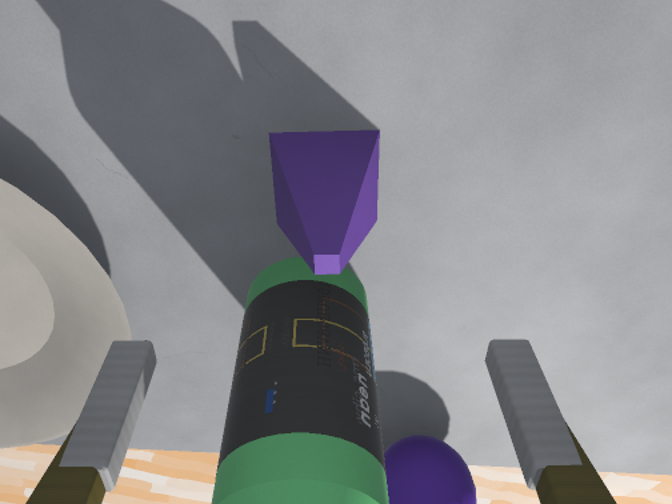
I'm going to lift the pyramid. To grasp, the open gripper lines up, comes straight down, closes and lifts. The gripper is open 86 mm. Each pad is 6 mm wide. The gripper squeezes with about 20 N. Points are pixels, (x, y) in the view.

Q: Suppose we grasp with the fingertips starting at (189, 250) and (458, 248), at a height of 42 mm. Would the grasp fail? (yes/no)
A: no
